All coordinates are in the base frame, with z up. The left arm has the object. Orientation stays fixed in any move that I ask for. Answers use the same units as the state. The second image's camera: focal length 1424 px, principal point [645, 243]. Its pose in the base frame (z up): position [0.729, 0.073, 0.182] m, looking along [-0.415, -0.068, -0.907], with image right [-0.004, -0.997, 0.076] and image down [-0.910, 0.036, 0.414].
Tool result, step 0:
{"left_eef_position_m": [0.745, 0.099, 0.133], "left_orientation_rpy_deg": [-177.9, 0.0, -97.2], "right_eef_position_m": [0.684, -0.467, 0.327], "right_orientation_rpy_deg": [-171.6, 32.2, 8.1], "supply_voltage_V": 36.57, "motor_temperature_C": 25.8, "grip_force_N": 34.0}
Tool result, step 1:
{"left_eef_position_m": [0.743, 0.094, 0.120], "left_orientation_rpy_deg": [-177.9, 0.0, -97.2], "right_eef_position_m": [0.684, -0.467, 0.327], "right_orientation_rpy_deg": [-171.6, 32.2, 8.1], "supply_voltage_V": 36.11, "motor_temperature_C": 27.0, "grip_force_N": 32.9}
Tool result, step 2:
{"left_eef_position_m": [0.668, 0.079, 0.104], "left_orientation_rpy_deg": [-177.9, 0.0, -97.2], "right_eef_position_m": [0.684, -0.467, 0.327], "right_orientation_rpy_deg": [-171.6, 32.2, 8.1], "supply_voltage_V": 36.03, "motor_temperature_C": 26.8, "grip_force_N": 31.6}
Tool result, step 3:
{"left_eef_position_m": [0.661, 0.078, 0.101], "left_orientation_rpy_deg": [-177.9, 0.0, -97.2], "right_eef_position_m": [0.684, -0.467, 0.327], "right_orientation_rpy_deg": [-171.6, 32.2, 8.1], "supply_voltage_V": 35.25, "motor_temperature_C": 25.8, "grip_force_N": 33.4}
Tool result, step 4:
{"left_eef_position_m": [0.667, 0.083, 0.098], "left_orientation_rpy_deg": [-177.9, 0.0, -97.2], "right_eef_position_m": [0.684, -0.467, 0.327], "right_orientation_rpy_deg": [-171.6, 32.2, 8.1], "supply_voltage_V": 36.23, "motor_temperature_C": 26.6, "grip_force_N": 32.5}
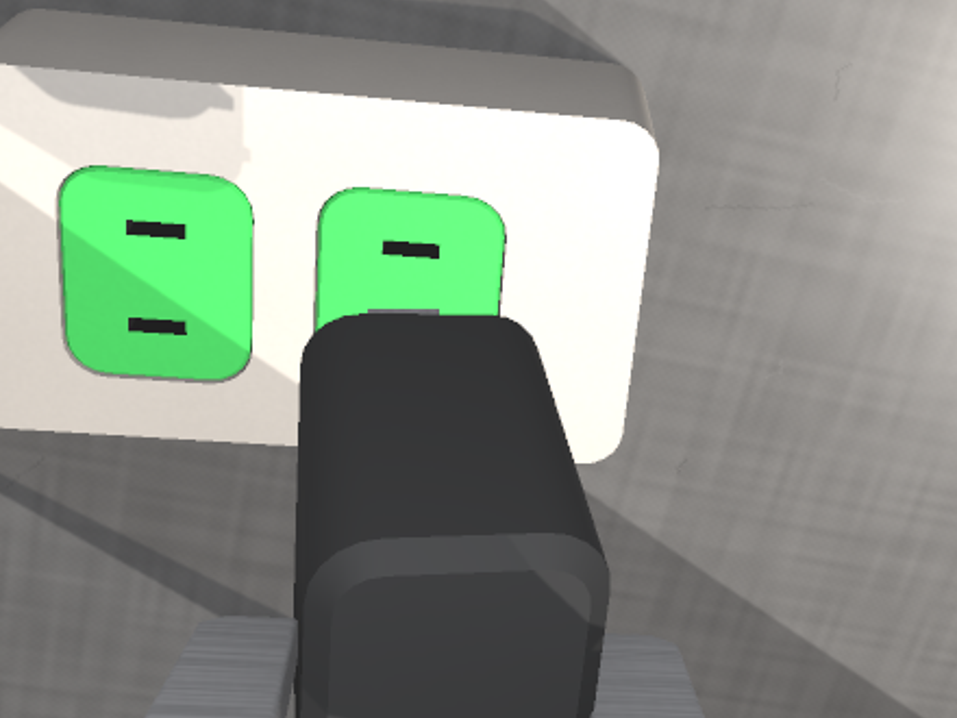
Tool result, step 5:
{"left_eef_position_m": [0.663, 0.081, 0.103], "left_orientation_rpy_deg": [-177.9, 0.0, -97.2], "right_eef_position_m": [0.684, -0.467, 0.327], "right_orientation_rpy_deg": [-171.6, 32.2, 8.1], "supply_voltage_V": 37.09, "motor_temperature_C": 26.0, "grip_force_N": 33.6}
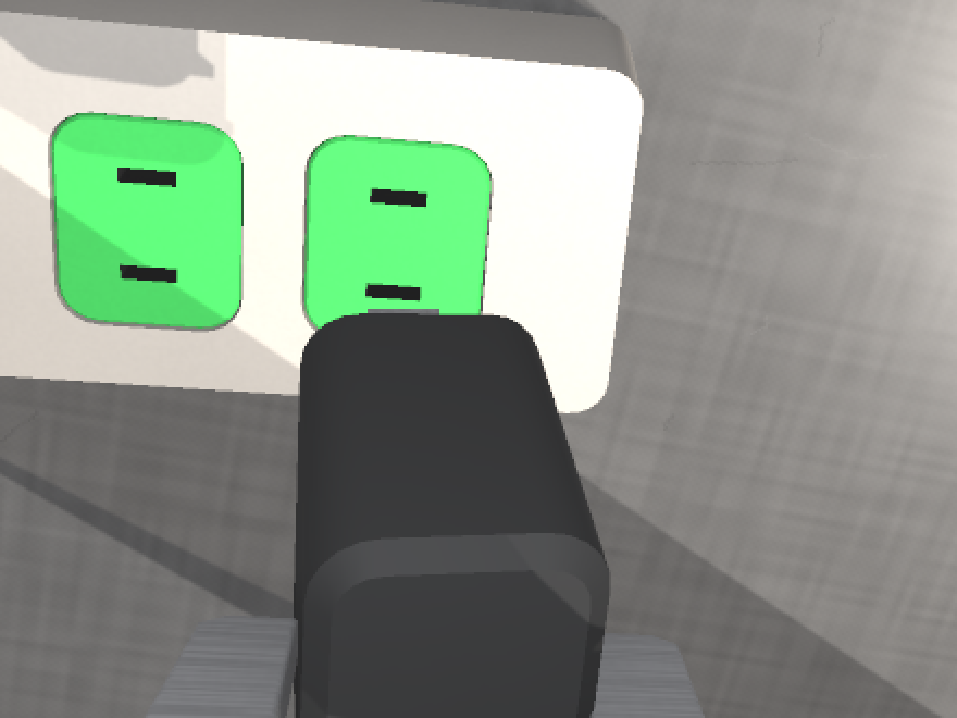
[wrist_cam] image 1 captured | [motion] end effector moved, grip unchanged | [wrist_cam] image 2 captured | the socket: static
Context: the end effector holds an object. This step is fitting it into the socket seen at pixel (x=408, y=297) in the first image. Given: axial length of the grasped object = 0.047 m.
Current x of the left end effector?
0.663

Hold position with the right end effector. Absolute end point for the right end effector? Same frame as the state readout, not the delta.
[0.684, -0.467, 0.327]
